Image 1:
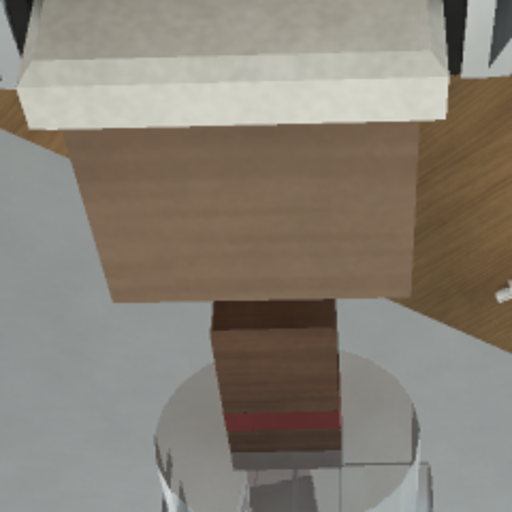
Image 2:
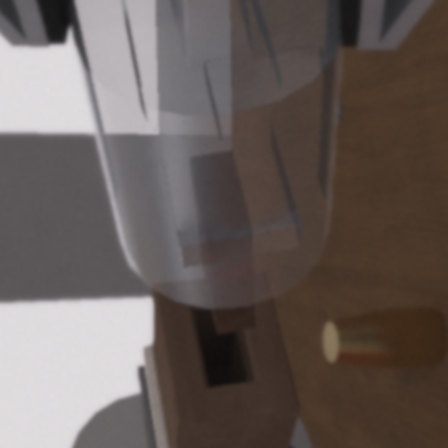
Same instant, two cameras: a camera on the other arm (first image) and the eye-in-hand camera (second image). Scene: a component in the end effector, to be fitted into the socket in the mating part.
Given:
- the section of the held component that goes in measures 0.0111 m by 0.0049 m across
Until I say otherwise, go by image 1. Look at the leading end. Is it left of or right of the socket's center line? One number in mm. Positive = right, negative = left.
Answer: -0.1
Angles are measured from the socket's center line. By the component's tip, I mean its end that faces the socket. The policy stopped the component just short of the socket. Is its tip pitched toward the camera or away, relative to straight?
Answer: Its tip is pitched away from the camera.
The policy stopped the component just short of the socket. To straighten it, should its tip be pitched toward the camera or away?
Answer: Its tip should be pitched toward the camera.
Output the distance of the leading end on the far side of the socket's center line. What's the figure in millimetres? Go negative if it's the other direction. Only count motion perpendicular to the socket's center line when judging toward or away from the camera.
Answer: -0.1
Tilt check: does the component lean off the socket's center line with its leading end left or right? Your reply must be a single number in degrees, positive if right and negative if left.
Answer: 0
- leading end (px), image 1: x=273, y=309
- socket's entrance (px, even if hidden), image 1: x=264, y=222
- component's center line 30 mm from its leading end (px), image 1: x=294, y=502
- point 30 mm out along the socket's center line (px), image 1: x=286, y=422
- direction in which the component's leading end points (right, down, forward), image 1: [-0.05, -0.61, -0.79]
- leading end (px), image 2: x=228, y=297
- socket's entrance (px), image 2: x=224, y=342
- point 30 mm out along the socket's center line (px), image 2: x=239, y=200
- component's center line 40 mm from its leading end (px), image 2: x=208, y=48
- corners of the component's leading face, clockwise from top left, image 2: x=203, y=267, x=238, y=261, x=254, y=328, x=217, y=334
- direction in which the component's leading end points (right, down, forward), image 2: [0.01, 0.51, 0.86]
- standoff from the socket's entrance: 11.3 mm
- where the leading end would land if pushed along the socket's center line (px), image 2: x=223, y=343
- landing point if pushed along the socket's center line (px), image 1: x=263, y=223
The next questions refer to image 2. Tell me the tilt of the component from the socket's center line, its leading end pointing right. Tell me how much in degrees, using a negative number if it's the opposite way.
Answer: 6
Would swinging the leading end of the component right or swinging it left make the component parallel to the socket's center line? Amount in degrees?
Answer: left, 6°
